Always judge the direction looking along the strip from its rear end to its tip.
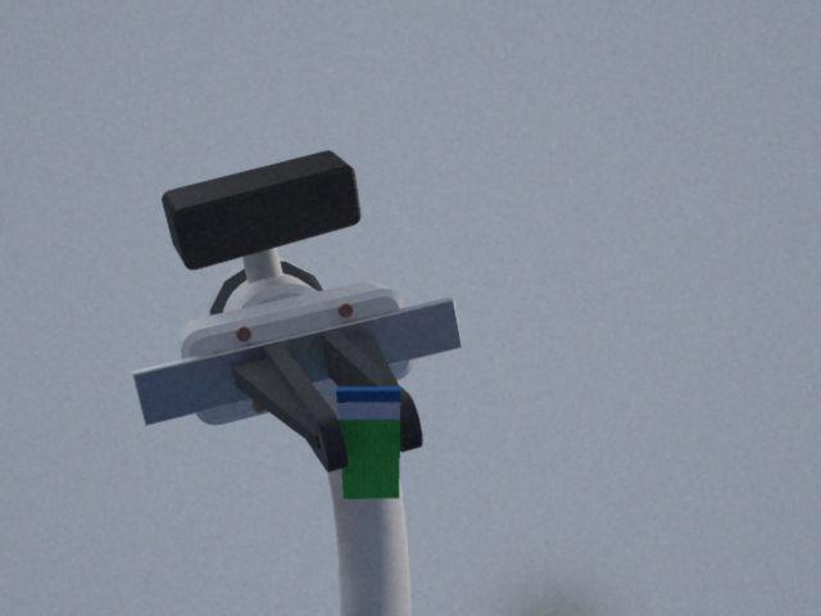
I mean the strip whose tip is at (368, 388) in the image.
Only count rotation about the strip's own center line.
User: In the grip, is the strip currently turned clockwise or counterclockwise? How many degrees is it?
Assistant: Counterclockwise, 17°
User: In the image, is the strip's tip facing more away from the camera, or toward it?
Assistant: Toward
